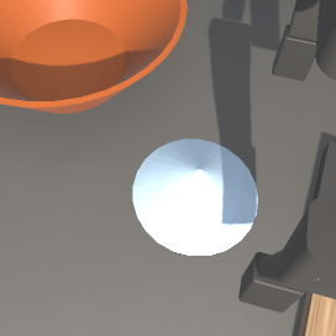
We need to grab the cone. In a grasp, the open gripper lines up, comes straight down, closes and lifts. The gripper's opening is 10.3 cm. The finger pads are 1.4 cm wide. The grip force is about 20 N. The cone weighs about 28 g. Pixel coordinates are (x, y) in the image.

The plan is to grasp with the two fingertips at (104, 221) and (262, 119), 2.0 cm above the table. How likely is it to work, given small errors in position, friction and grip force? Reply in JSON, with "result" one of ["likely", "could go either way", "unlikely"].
{"result": "unlikely"}
